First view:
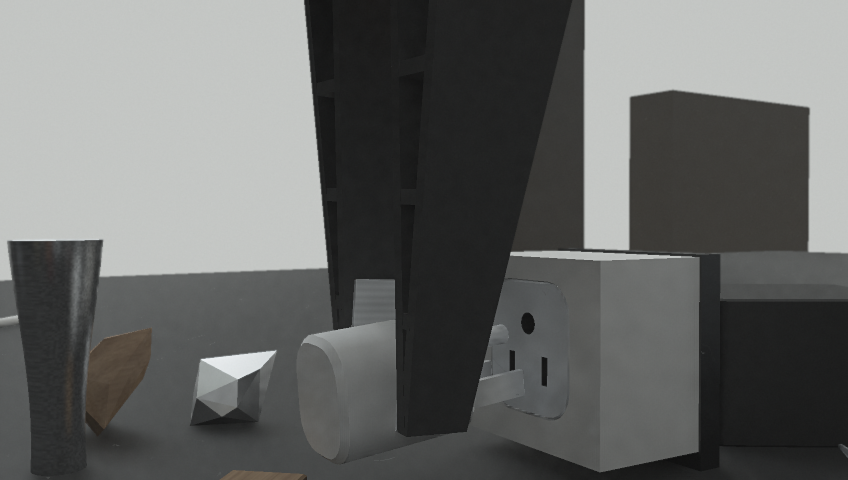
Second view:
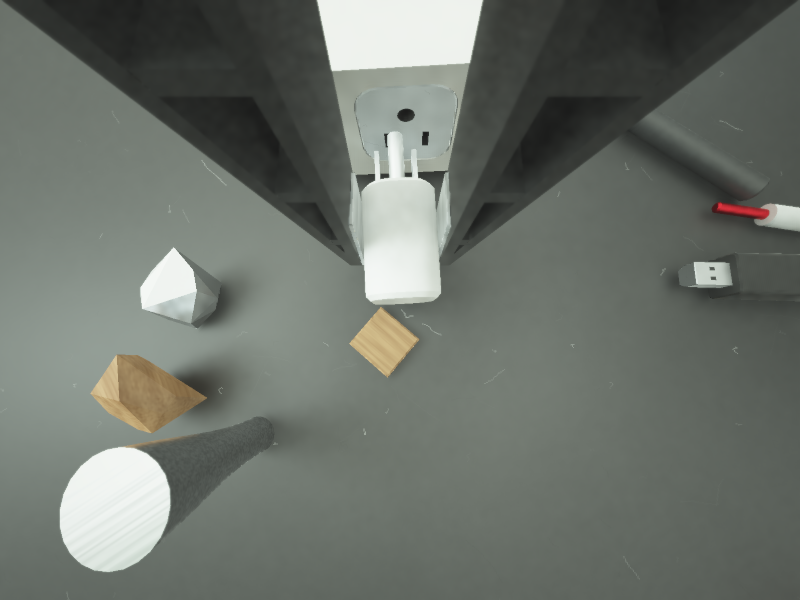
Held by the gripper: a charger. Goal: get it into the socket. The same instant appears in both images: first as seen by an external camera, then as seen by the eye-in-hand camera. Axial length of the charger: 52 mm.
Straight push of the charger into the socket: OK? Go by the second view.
No. Tilt the charger's back end 5° toward the camera, pivoting on its leading end. Roll it 2° counterclockwise, as seen from its back end. Shift the charger 3.9 mm right and 2.6 mm toward the camera. Then push it straight in.
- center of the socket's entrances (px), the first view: (527, 347)
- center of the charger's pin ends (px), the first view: (505, 356)
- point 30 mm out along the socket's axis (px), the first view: (424, 357)
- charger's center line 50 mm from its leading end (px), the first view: (324, 398)
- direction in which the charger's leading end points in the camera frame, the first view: [0.84, -0.11, 0.54]
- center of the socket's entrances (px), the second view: (406, 129)
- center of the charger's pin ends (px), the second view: (395, 145)
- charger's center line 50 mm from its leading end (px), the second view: (403, 295)
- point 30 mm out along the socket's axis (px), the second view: (409, 215)
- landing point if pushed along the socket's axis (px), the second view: (394, 135)
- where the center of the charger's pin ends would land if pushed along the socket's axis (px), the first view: (518, 355)
